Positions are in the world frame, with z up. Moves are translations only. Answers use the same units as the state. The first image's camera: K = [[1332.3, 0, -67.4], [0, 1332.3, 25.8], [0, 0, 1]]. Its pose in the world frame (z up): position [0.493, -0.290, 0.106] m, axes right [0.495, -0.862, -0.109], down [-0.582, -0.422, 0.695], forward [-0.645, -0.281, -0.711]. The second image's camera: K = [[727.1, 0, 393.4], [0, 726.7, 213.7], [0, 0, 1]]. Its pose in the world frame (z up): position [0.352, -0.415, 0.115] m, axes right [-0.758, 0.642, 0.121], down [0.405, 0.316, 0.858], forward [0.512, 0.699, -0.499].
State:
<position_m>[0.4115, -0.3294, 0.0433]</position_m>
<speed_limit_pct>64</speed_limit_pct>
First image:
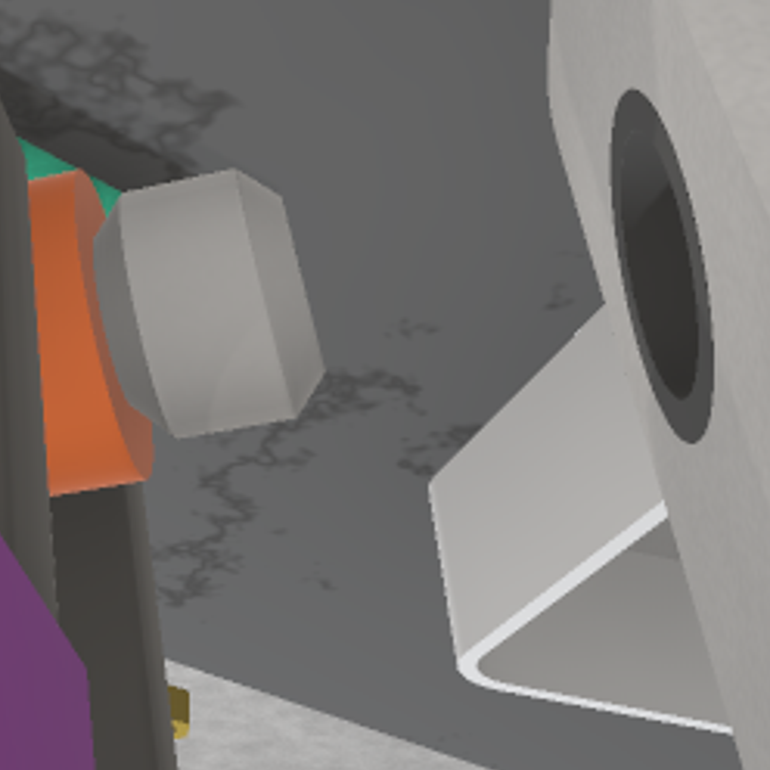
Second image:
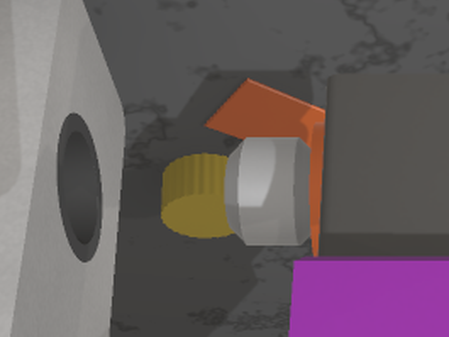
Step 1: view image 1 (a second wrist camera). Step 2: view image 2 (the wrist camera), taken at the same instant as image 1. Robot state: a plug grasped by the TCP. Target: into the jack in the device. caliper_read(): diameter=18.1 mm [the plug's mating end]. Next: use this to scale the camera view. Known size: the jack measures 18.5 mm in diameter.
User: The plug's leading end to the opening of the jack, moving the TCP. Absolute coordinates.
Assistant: [0.4270, -0.3475, 0.0421]
